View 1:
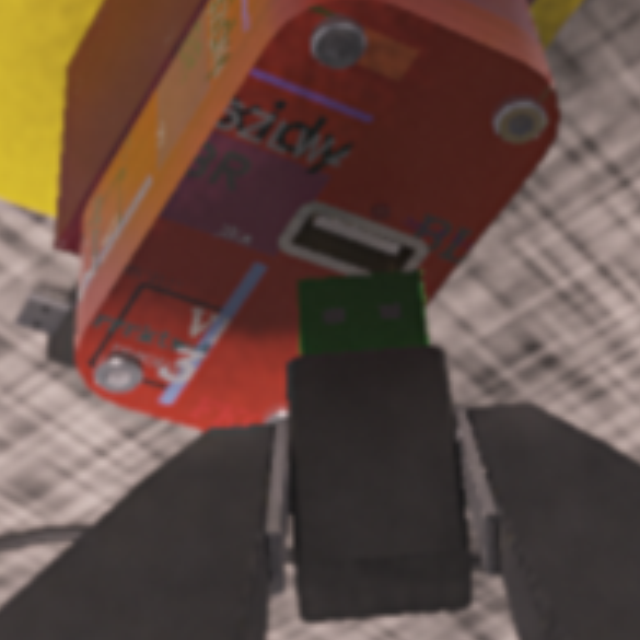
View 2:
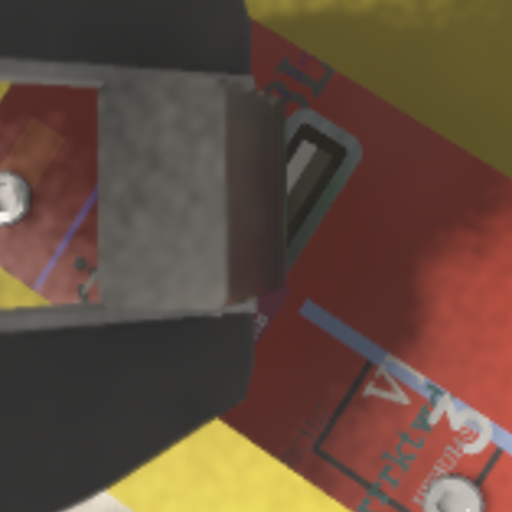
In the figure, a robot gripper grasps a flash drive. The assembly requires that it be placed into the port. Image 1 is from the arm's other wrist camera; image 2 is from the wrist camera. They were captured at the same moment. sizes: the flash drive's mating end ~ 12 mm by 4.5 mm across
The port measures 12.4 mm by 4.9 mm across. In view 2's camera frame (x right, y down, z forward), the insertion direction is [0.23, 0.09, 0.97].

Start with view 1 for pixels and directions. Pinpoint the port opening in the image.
[354, 246]
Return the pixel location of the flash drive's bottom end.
[360, 289]
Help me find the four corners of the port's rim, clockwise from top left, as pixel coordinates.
[312, 209], [418, 249], [393, 280], [288, 243]
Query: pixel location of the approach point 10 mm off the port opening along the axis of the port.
[364, 315]
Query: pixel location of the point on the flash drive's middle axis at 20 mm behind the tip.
[372, 446]
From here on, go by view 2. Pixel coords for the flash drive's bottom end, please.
[260, 193]
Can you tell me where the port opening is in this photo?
[288, 195]
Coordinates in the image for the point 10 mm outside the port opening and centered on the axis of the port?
[269, 190]
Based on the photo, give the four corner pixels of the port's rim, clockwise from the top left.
[303, 120], [350, 150], [273, 270], [226, 240]
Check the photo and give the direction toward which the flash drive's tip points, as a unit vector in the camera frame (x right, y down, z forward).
[0.24, 0.04, 0.97]
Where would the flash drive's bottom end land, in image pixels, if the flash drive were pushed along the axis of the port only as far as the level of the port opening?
[274, 196]
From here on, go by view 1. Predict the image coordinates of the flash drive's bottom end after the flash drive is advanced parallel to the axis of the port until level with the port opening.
[352, 237]
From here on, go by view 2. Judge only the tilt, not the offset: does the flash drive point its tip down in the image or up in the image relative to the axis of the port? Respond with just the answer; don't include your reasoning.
up
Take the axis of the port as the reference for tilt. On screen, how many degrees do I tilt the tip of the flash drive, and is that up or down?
2°, down
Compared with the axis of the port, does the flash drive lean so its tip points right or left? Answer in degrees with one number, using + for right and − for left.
1
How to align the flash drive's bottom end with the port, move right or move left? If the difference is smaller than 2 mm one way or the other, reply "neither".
neither
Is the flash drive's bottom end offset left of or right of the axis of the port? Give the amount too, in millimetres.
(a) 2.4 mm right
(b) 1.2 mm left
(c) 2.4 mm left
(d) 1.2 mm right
b
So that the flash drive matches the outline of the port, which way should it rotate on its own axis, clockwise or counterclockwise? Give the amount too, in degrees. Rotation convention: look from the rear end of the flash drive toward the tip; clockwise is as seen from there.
33° clockwise
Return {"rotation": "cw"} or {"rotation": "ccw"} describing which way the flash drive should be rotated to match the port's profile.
{"rotation": "cw"}
